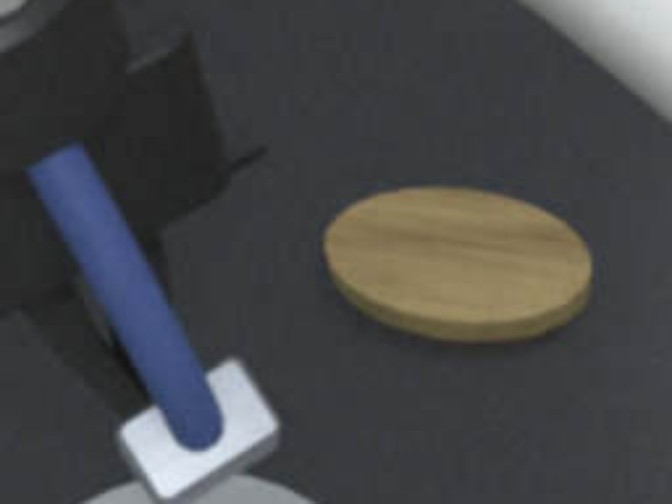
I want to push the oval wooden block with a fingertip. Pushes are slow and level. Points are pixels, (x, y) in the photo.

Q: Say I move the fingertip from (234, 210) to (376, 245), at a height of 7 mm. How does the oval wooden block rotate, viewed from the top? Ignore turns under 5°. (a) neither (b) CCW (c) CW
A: a

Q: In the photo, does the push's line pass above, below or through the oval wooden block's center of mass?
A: Through it

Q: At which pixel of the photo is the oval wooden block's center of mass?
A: (458, 262)
